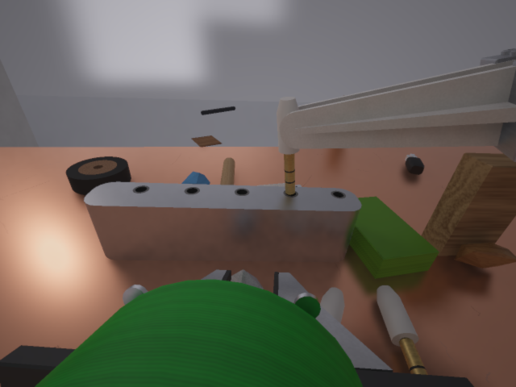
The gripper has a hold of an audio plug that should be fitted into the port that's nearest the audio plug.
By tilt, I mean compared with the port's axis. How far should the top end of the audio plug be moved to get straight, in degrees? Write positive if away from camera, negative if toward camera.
+3°
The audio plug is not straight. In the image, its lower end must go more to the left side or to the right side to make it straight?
left
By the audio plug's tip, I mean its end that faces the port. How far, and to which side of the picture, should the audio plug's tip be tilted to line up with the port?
8° to the left
